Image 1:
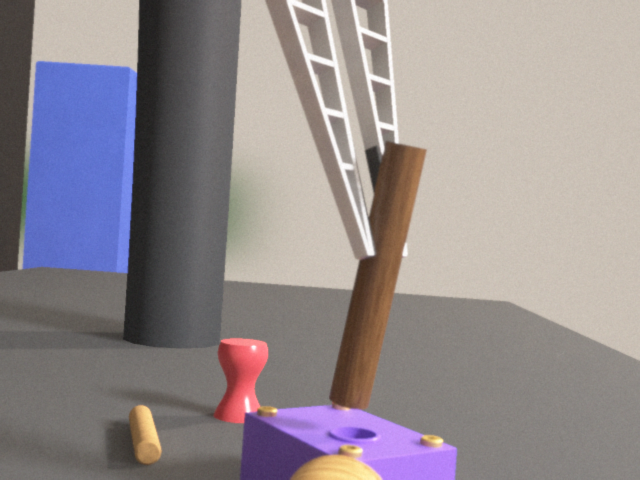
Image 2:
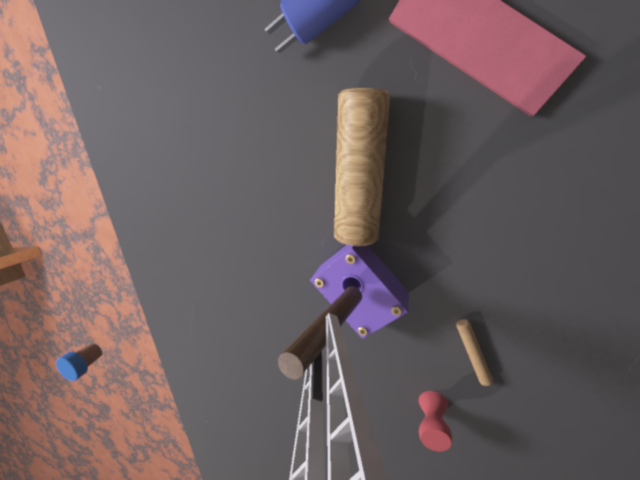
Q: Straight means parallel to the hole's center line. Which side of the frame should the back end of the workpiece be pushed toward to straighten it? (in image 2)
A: Right
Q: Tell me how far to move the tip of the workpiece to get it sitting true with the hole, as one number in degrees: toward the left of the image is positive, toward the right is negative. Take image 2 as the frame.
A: 10.1°
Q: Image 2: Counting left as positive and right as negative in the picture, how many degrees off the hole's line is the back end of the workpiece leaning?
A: 10.1°
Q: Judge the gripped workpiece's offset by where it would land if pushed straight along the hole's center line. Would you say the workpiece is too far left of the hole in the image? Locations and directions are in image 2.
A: No
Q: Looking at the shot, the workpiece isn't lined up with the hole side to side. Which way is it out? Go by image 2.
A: Right
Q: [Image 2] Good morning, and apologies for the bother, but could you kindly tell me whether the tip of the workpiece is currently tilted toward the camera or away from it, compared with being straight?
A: Away
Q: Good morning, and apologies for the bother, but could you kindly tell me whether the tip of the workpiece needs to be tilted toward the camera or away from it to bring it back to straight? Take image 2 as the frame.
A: Toward
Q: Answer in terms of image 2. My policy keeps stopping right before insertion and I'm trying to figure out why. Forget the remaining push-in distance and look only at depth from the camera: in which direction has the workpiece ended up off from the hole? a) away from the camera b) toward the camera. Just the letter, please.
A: a
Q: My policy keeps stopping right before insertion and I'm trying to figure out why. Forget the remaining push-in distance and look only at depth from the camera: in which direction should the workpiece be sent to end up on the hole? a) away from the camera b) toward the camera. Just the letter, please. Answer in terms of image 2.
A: b
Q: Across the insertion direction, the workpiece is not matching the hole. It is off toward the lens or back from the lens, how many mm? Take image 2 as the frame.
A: Back from the lens, 1.2 mm.
